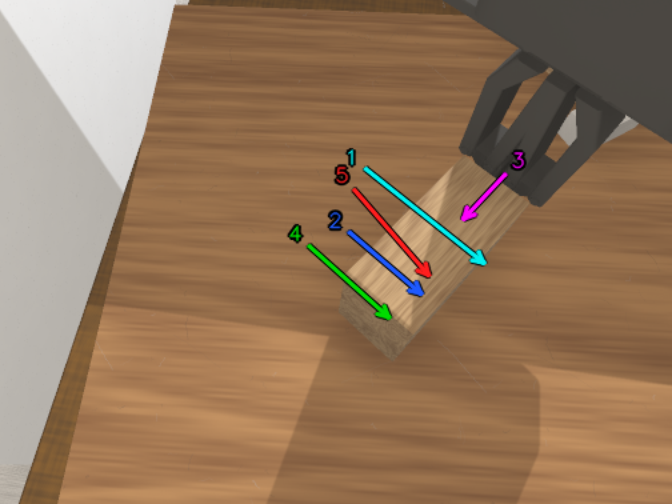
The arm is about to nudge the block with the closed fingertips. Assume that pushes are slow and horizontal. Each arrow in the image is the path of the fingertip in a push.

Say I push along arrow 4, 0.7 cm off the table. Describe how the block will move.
It slides, and turns counterclockwise by about 50° (seen from above).
